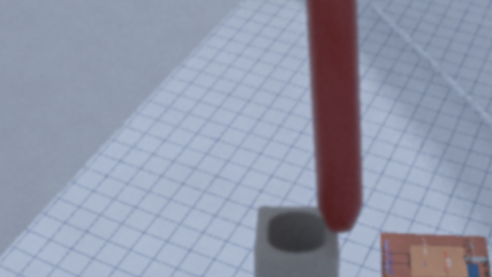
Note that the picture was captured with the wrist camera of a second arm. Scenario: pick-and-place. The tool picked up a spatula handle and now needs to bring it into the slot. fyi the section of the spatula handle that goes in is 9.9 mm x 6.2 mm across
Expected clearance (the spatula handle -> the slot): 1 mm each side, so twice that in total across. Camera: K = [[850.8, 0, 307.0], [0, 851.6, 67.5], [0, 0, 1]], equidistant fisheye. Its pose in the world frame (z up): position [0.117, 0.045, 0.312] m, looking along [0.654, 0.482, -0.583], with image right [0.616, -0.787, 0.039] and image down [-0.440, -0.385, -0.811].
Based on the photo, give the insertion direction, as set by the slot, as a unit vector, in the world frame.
[-0.22, -0.21, -0.95]
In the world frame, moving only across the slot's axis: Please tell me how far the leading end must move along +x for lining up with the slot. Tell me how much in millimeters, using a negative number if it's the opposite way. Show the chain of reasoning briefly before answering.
Move right ≈ -5.9 mm, along [0.60, -0.80, 0.04]
Move to the far side ≈ -0.8 mm, along [0.77, 0.56, -0.30]
x: -5.9 × 0.6 + -0.8 × 0.77 = -4.2 mm
Final answer: -4.2
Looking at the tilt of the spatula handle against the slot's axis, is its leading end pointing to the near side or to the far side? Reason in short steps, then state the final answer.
Leading end at (340,221)
20 mm back along its center line: (334,87)
If it were straight, that would be at (344,83)
The difference has a component of 3.2 px to the near side
At about 2.61 px/mm, that's 3.2 / 2.61 = 1.2 mm
Its tail end leans asin(1.2 / 20) = 3° that way, so its leading end points to the far side
Final answer: Far side
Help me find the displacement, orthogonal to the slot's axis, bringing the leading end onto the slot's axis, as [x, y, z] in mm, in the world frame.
[-4.1, 4.3, 0.0]
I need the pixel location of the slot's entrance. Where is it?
(296,231)
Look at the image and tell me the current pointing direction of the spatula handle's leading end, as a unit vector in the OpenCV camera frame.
[0.05, 0.93, 0.37]
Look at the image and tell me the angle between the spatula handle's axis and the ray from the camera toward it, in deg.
58
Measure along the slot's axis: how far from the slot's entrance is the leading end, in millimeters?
1.2 mm
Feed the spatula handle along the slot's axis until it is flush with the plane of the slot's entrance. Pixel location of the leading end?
(340,229)
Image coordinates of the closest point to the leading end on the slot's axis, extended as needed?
(296,223)
